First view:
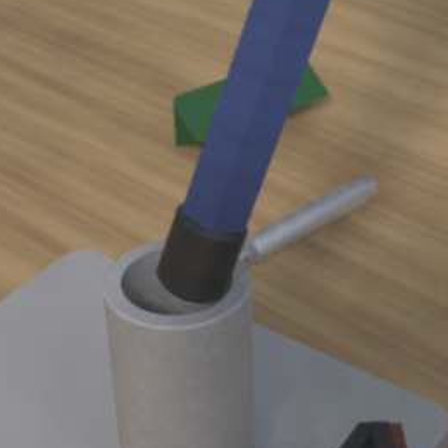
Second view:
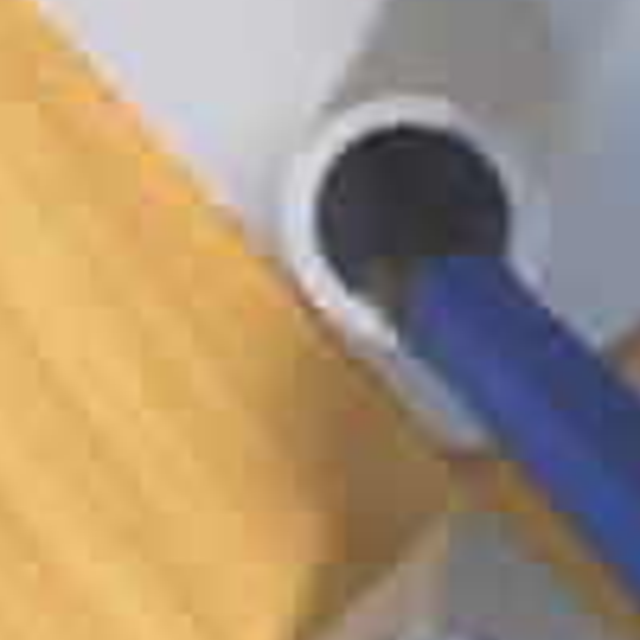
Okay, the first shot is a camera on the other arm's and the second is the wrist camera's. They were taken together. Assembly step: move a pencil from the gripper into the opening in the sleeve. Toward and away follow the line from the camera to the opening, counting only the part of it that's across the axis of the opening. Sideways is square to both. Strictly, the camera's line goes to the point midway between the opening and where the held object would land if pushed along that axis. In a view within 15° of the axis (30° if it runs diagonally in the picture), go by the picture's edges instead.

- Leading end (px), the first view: (189, 285)
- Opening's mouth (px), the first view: (177, 279)
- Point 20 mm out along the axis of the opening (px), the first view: (169, 157)
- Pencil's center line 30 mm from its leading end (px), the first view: (258, 90)
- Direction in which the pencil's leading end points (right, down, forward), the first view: [-0.31, 0.83, 0.46]
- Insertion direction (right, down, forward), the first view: [0.02, 0.81, 0.58]
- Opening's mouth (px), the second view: (411, 220)
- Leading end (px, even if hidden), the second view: (424, 271)
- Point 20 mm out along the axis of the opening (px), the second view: (379, 298)
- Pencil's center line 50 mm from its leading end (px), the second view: (619, 475)
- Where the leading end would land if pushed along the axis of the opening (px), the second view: (426, 266)
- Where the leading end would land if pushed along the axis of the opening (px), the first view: (189, 294)
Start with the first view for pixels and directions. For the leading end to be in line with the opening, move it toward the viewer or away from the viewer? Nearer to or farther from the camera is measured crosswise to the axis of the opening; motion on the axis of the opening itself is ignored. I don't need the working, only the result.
Away
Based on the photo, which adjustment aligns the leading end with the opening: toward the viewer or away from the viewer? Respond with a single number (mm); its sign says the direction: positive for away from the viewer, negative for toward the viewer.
3.5
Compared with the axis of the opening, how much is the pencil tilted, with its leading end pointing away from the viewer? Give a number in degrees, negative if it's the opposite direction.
-5.3
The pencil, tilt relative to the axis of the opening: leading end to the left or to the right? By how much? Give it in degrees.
Left, 19.6°
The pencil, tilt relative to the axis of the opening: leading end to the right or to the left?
Left
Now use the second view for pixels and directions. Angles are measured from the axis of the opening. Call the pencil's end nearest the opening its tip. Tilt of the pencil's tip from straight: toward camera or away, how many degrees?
Away, 9.8°
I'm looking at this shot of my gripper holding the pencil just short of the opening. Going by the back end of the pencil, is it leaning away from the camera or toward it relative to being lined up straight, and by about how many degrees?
Toward the camera, 9.8°
